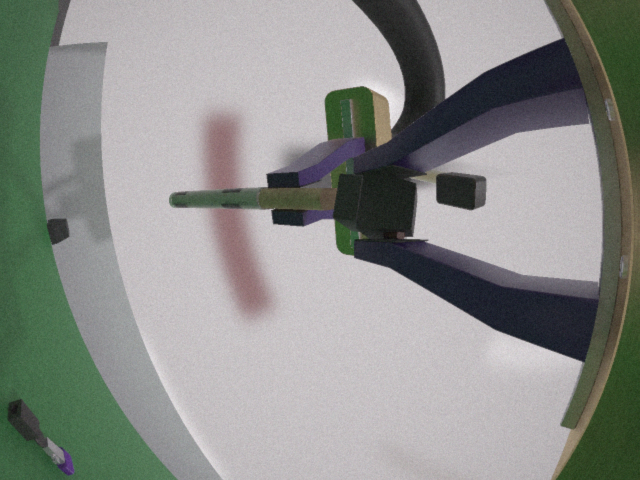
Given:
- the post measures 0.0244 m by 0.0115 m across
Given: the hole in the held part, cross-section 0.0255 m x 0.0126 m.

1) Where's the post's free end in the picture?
(331, 198)
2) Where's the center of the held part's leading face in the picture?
(346, 205)
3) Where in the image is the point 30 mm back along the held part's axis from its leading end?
(408, 211)
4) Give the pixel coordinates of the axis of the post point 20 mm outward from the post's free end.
(367, 199)
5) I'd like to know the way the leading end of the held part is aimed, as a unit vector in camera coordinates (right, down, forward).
[-0.91, -0.13, 0.39]
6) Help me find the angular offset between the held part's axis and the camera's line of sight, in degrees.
72°
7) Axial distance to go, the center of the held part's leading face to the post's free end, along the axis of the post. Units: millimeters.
11.1 mm
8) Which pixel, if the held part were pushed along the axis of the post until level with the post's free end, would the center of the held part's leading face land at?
(326, 204)
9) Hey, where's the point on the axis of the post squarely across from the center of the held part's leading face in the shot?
(350, 199)
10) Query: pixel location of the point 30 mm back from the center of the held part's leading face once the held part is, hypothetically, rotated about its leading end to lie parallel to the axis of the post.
(407, 208)
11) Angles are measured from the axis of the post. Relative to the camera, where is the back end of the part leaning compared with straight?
Away from the camera
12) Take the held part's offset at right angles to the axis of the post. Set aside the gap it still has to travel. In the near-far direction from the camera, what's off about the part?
It's too near the camera.
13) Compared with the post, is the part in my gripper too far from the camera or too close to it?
It's too close to the camera.
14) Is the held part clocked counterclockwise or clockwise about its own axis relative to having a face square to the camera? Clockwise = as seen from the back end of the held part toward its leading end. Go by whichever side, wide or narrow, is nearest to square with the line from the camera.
clockwise
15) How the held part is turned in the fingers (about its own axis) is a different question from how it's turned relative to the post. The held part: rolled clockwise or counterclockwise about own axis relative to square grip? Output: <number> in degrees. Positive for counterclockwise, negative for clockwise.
-10
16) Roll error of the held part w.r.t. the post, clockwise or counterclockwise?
clockwise
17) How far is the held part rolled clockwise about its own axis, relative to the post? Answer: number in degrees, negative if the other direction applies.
18
